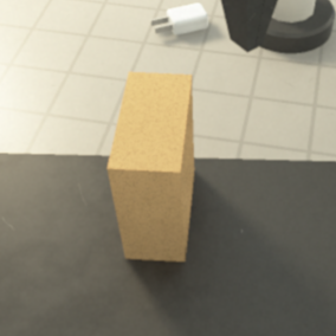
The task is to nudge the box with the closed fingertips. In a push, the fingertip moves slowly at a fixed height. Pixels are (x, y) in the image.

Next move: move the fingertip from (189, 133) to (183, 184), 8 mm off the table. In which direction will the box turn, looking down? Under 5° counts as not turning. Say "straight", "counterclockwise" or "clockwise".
clockwise
